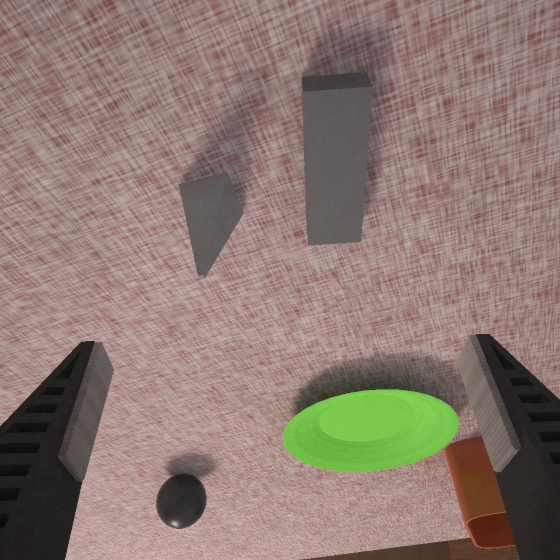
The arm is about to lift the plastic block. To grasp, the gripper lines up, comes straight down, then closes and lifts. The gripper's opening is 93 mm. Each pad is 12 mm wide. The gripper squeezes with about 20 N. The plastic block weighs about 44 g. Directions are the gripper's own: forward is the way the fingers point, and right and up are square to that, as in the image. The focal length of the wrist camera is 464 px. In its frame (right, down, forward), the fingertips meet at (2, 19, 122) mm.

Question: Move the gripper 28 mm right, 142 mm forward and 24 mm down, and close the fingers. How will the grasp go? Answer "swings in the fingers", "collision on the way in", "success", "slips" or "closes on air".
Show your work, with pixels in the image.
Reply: Open fingertips: (241, 154) and (421, 152)
Their height above the table: 11 mm
Way in: clear.
The fingers overlap it by 6 mm from their tips.
Width at the pads: 31 mm
Once gripped, the pads press on it head-on.
Weight: about 44 g
Center of mass: (334, 168), 10 mm horizontally from the middle of where it's gripped
The pads can hold that.
Answer: success

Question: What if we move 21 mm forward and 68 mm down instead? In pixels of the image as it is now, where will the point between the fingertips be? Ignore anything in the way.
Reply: (283, 408)

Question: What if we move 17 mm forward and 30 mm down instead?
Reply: (284, 365)

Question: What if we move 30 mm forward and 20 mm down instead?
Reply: (281, 314)

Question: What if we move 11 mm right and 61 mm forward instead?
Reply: (310, 210)

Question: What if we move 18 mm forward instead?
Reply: (284, 300)

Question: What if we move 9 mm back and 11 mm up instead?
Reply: (288, 355)

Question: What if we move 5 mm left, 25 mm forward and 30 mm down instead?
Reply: (269, 343)

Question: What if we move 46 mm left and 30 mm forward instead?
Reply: (132, 276)
